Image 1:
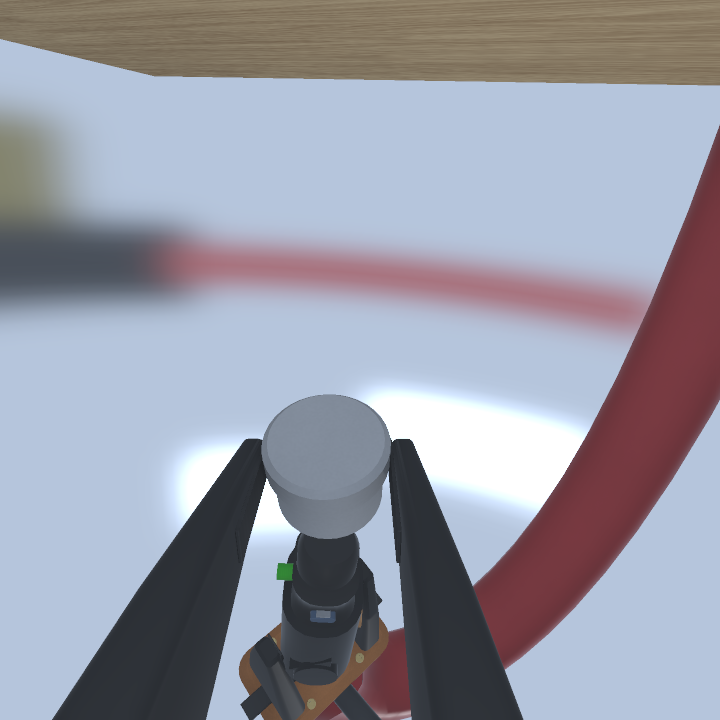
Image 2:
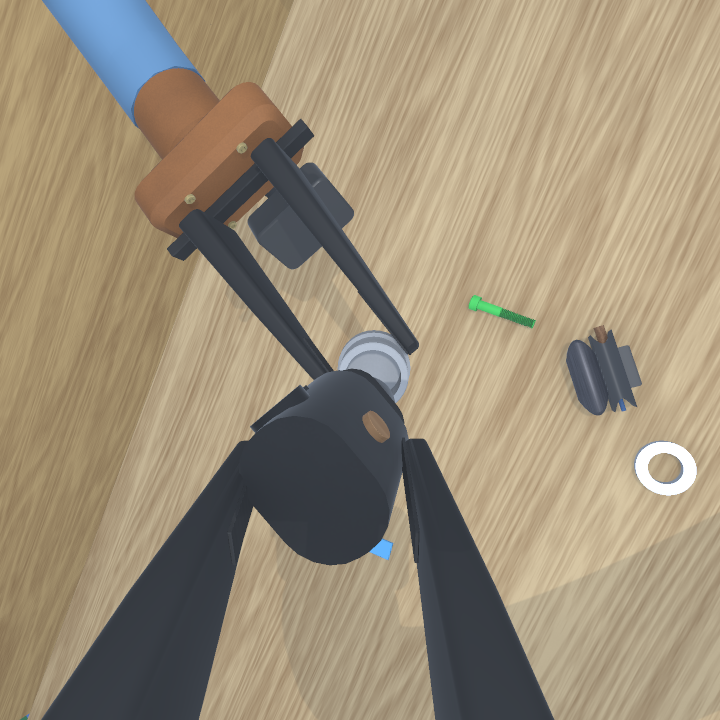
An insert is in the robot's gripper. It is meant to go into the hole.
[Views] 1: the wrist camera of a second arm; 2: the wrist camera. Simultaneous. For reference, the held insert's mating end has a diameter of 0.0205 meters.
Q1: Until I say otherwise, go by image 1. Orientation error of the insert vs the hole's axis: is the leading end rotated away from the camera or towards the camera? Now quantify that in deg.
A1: Away, 5 degrees
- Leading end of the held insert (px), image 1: (329, 540)
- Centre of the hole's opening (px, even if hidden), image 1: (330, 490)
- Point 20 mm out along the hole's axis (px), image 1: (332, 524)
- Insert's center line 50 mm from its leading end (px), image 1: (319, 611)
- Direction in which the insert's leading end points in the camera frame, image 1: [0.11, -0.78, -0.62]
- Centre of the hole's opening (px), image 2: (373, 377)
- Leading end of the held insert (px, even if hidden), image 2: (368, 400)
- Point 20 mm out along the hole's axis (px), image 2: (371, 390)
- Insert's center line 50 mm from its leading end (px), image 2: (334, 457)
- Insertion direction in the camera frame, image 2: [0.05, -0.22, 0.97]
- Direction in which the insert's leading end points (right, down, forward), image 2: [0.20, -0.22, 0.96]
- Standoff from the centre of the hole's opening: 30.2 mm
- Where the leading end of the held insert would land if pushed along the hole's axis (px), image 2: (370, 379)
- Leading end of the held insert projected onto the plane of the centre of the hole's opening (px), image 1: (325, 490)

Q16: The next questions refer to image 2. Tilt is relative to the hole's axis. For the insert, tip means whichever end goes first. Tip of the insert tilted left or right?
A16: Right
